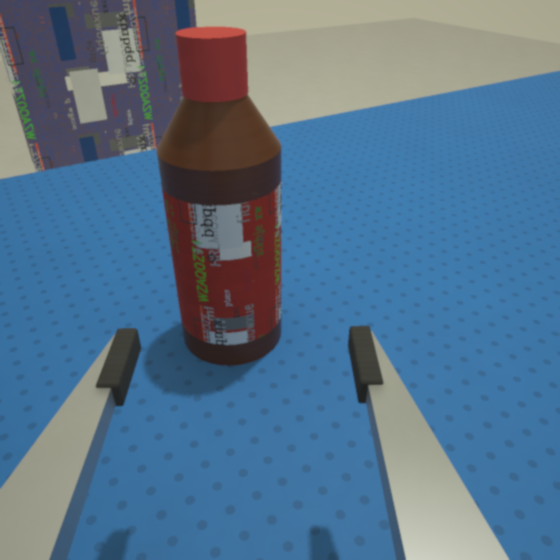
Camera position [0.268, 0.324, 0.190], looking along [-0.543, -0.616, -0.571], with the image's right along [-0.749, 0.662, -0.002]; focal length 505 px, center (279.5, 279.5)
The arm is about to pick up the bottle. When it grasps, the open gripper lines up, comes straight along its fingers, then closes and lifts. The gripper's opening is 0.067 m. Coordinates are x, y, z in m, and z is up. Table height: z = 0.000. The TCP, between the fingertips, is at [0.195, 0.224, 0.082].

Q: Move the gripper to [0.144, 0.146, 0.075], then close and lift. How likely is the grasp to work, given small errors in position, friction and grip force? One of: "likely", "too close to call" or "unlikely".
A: likely

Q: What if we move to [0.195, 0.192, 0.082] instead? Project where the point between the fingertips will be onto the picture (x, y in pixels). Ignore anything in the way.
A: [189, 292]

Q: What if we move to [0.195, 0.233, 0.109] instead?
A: [260, 281]

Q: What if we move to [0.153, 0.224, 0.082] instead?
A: [334, 286]

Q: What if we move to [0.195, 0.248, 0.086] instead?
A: [294, 368]
